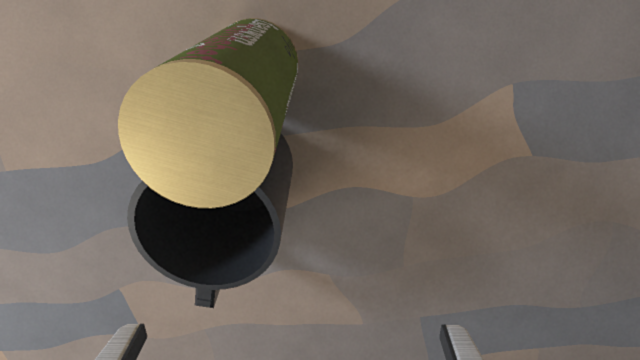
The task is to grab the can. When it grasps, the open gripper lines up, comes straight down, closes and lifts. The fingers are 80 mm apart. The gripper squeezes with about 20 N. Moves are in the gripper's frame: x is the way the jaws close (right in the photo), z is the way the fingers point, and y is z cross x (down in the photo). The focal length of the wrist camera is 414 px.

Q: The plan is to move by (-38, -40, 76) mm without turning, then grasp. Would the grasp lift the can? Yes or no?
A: Yes

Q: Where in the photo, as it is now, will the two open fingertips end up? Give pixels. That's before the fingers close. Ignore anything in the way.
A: (106, 107) and (308, 106)

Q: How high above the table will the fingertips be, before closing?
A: 108 mm
